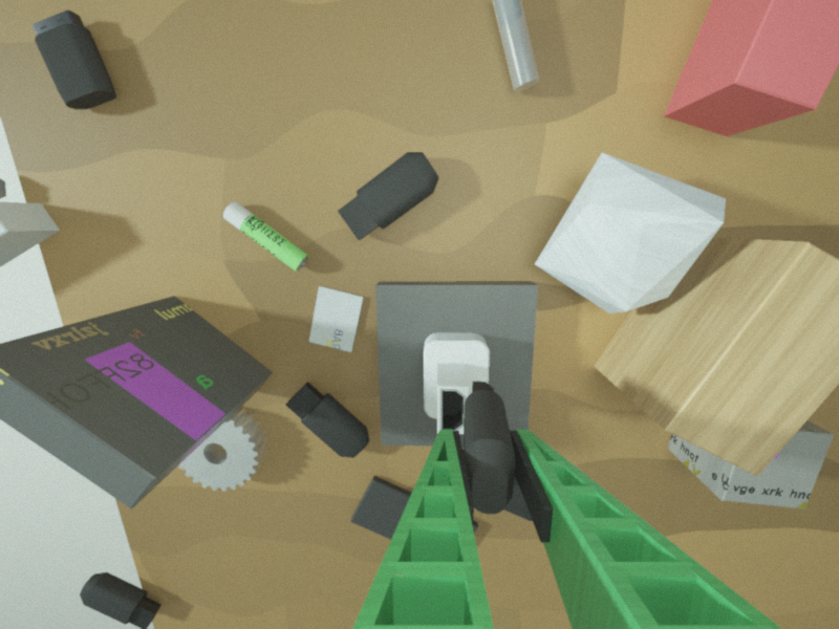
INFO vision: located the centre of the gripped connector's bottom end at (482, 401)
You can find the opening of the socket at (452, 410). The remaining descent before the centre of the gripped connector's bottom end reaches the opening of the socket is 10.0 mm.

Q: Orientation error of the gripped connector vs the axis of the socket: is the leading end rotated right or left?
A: Right
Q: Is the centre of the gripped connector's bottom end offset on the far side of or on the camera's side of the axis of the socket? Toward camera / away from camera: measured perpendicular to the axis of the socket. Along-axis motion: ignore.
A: Camera's side
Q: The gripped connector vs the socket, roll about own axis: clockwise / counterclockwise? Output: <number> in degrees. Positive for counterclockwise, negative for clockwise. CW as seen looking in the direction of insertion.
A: 0
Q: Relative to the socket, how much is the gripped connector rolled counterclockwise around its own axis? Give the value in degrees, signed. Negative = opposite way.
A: 0
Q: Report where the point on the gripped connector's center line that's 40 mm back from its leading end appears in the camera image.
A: (487, 468)
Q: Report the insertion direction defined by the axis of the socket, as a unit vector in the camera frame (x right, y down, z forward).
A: [0.05, -0.24, 0.97]
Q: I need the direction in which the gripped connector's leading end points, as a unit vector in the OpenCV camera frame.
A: [0.12, -0.24, 0.96]
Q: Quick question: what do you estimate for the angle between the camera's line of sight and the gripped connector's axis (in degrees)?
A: 27°
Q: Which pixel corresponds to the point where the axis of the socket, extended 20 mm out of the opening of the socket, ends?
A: (455, 437)
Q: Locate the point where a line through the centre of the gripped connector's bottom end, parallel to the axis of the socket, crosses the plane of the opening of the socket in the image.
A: (479, 390)
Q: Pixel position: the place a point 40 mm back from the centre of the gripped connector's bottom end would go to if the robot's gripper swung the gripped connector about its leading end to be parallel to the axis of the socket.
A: (499, 469)
